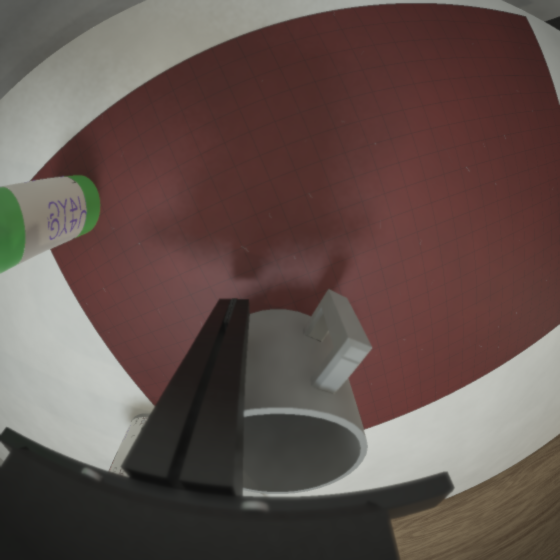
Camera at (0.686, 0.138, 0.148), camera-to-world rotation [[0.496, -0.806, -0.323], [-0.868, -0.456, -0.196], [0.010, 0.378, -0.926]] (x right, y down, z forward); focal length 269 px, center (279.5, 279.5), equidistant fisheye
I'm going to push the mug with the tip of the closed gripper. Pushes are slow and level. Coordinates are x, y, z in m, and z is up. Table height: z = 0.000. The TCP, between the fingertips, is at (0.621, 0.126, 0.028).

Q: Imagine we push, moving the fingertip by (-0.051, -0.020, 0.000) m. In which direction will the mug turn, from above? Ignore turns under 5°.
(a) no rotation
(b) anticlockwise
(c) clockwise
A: b
